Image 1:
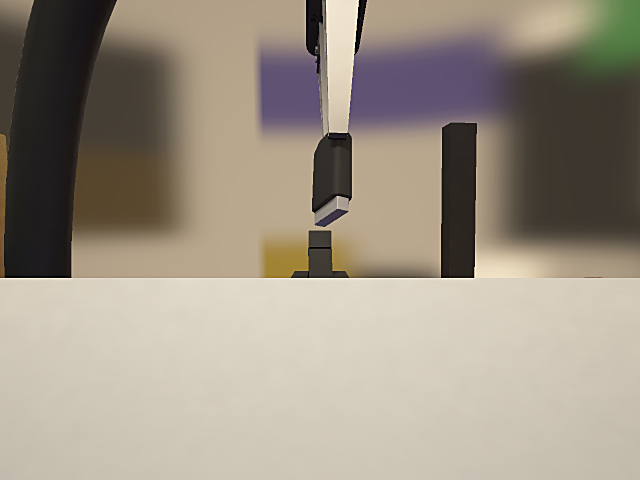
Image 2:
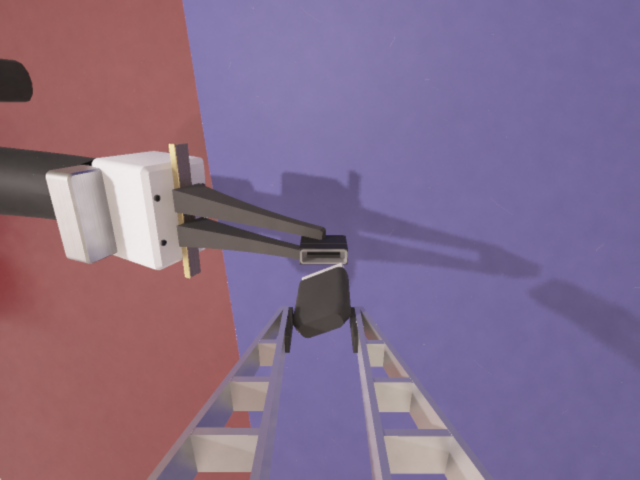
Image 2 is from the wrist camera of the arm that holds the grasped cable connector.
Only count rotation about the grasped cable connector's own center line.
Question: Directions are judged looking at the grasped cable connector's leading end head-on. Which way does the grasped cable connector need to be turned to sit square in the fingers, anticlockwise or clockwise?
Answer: anticlockwise

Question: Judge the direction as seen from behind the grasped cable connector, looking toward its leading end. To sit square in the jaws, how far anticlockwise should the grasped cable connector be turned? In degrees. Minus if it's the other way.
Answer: -24

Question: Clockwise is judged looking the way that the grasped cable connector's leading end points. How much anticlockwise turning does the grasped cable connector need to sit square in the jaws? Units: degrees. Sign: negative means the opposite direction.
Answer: -24
